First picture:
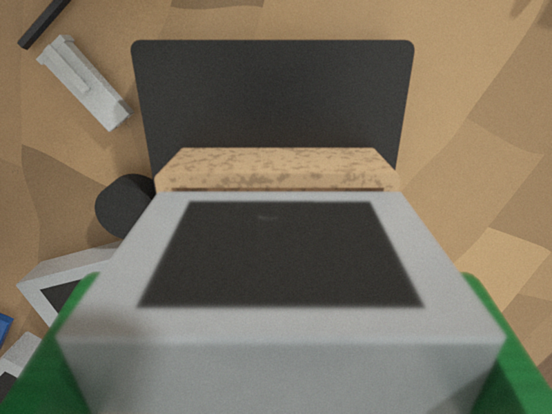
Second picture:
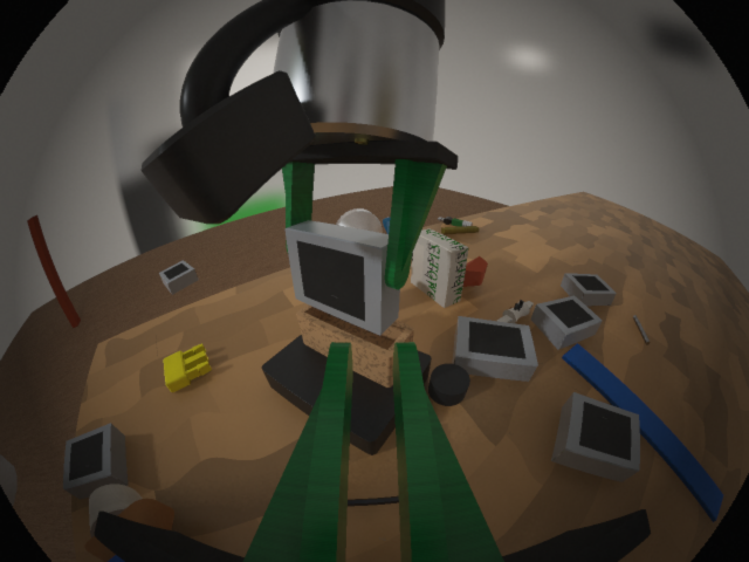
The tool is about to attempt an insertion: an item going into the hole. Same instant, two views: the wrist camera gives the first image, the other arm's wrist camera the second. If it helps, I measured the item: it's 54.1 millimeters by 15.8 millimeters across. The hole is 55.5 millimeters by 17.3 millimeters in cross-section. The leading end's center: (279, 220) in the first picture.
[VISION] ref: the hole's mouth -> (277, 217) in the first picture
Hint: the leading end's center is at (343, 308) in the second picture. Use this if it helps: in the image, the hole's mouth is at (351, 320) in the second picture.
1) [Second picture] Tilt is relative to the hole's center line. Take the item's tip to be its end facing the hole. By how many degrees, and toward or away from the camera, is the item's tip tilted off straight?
2.2 degrees, toward the camera.
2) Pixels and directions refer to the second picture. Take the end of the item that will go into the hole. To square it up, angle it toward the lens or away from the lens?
Away from the lens
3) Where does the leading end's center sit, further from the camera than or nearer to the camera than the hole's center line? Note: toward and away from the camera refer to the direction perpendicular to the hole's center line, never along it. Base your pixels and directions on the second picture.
nearer
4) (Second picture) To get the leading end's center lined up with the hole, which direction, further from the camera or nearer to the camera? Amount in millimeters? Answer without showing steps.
3.2 mm further
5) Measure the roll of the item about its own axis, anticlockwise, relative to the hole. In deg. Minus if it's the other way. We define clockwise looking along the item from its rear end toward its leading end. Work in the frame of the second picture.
0.0
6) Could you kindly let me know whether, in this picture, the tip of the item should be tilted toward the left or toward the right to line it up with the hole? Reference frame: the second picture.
The tip should be tilted toward the right.
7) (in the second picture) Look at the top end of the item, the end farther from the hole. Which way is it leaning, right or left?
Right
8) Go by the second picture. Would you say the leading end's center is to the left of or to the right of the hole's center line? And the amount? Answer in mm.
3.5 mm left
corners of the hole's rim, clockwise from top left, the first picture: (171, 187), (384, 187), (375, 244), (179, 244)
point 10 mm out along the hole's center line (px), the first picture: (277, 236)
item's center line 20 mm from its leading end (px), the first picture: (279, 277)
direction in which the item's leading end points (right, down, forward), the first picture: [0.00, -0.48, 0.88]
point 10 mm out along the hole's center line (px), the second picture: (349, 305)
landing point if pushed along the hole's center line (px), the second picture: (345, 325)
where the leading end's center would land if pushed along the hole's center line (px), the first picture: (279, 201)
